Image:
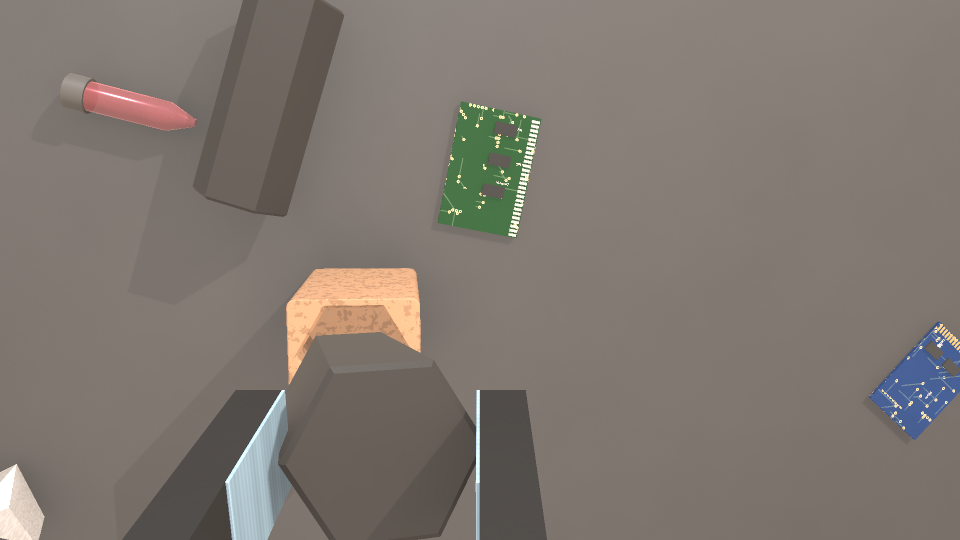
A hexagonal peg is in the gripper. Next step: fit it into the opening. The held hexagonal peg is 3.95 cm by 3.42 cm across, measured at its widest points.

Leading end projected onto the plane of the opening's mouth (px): (357, 355)
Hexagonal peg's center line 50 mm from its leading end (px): (366, 418)
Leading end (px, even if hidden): (350, 388)
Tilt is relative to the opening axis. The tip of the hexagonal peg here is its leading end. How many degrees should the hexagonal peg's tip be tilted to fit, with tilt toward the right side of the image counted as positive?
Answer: 6°
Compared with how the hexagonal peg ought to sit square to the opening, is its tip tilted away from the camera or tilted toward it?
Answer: Away from the camera
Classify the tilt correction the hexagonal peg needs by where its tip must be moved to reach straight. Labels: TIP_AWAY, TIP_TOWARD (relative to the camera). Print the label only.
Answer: TIP_TOWARD
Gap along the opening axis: 0.0372 m
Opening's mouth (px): (354, 355)
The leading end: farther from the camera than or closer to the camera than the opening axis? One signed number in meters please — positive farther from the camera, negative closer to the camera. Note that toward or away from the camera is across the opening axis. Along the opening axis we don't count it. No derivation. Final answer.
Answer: -0.0003
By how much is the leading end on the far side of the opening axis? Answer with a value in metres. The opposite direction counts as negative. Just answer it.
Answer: -0.0003
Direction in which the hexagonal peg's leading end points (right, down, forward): [-0.26, 0.02, 0.97]
